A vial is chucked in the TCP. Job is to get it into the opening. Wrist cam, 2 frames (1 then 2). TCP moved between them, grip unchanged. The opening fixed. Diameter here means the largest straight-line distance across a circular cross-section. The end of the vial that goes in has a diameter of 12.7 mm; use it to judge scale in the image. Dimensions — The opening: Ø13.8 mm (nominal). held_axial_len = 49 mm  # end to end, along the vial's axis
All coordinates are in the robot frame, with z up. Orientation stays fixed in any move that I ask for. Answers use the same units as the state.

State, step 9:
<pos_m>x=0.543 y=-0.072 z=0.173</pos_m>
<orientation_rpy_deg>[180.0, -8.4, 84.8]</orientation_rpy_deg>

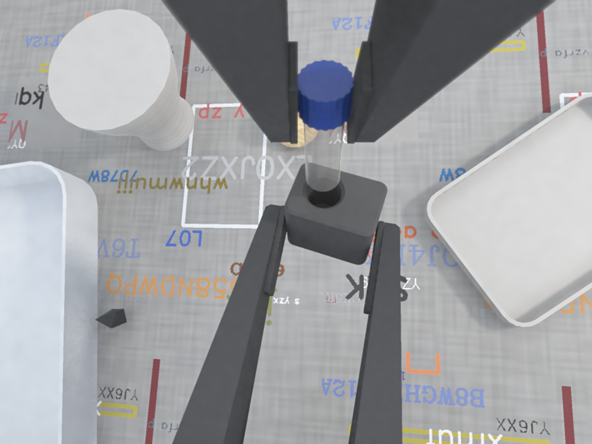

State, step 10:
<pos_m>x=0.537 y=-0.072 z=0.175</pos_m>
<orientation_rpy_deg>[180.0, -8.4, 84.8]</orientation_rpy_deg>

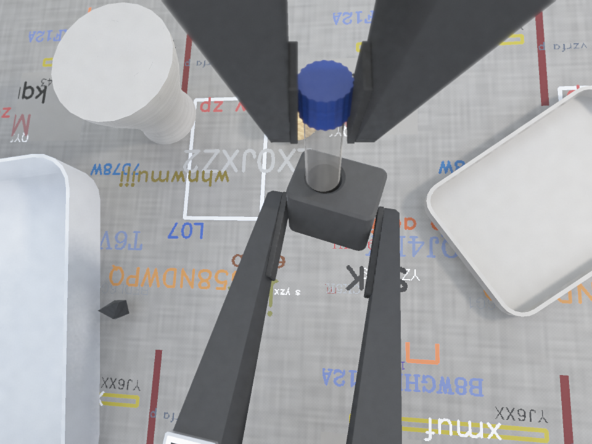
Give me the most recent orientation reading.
[180.0, -8.4, 84.8]

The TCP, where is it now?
x=0.537 y=-0.072 z=0.175

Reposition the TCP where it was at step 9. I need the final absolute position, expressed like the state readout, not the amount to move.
x=0.543 y=-0.072 z=0.173
